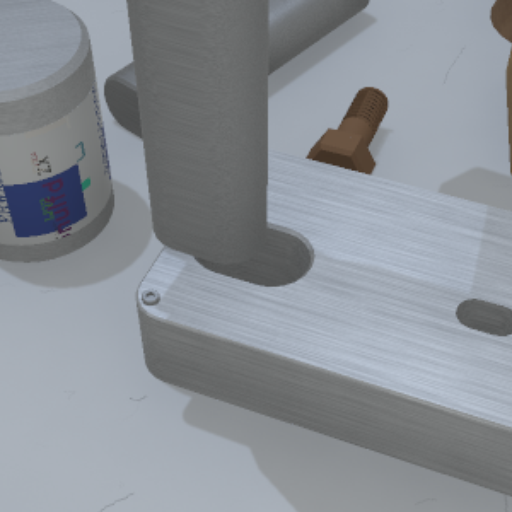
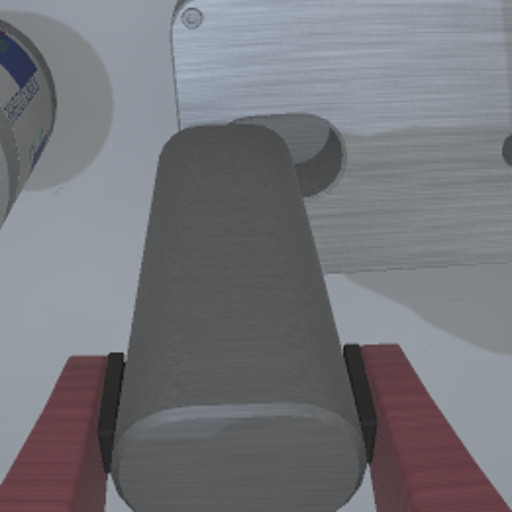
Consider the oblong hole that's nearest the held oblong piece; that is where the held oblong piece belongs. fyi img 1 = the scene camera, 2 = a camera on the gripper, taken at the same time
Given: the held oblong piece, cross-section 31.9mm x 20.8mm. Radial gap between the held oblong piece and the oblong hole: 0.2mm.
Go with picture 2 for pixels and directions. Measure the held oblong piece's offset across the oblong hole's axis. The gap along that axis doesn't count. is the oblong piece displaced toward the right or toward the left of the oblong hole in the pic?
toward the left

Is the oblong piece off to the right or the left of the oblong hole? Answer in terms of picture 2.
It's off to the left.

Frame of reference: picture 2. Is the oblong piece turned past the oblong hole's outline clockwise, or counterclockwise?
clockwise
